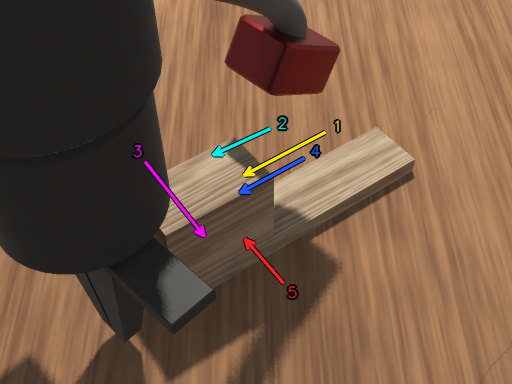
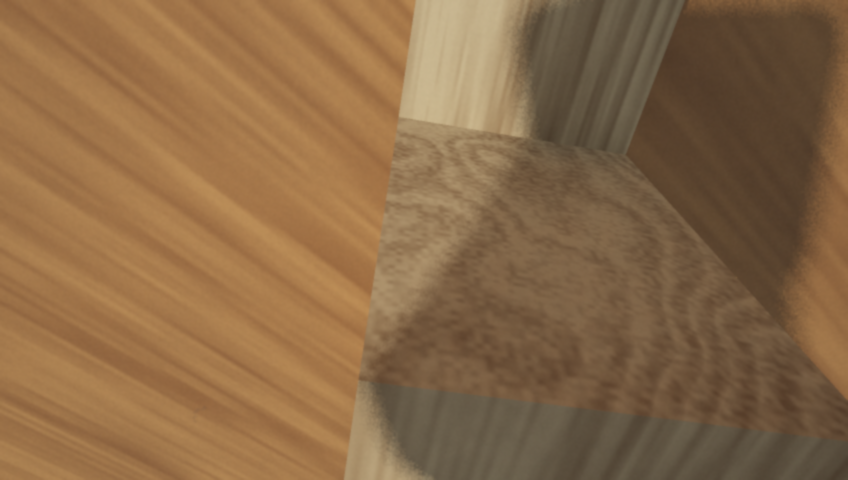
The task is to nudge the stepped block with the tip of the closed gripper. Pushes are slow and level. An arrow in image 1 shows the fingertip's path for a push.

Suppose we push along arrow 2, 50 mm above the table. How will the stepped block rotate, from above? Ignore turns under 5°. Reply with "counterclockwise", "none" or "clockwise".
counterclockwise
